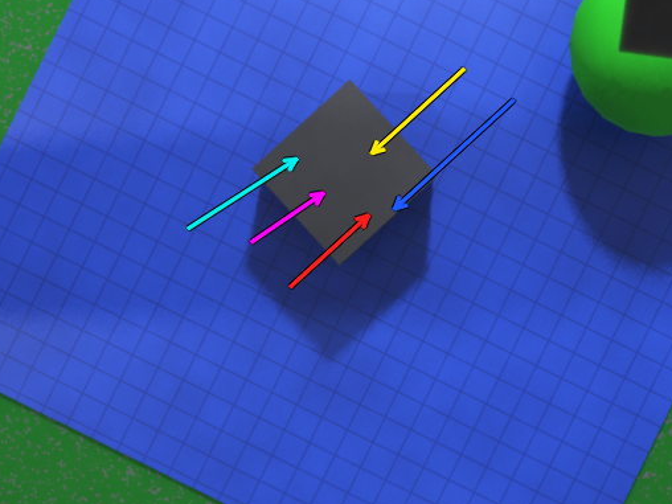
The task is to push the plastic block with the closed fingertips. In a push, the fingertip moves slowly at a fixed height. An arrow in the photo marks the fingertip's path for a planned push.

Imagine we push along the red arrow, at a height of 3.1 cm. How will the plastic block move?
It slides, and turns counterclockwise by about 30° (seen from above).
